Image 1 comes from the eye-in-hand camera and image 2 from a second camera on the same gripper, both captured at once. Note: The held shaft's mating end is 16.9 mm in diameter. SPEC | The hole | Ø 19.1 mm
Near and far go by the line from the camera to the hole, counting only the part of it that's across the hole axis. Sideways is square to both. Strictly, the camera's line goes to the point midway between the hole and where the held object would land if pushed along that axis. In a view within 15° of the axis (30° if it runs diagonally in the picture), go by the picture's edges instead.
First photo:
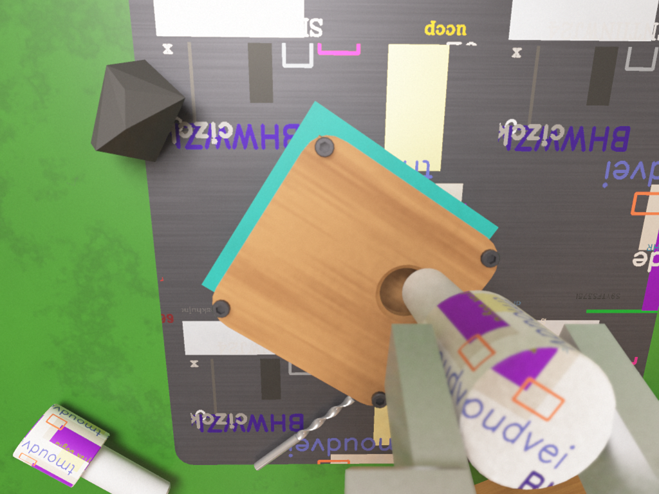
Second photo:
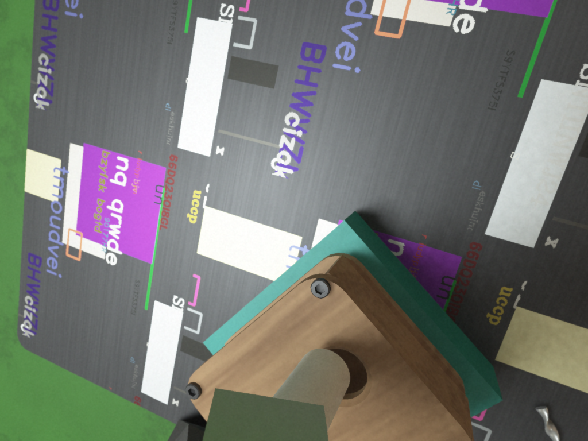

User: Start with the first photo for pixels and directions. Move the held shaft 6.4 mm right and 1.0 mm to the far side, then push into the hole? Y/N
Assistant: No. That move goes the wrong way. Tilt the held shaft's back end 3.2° left, pivoting on its tip. Shift the held shaft 6.4 mm left and 1.0 mm to the far side. Then slide it straight in.
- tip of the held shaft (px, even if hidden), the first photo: (425, 290)
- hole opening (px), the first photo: (406, 294)
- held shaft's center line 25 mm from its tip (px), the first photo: (448, 317)
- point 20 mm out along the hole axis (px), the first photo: (418, 316)
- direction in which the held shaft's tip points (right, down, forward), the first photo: [-0.05, -0.21, 0.98]
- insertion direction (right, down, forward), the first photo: [-0.02, -0.26, 0.96]
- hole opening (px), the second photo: (338, 376)
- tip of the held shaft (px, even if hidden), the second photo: (325, 371)
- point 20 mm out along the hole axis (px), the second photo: (324, 413)
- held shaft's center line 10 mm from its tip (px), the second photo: (316, 387)
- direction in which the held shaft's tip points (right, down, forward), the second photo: [0.36, -0.13, 0.92]
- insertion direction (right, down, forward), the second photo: [0.32, -0.18, 0.93]
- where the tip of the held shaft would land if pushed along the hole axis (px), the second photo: (330, 360)
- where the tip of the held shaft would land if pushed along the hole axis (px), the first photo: (420, 283)
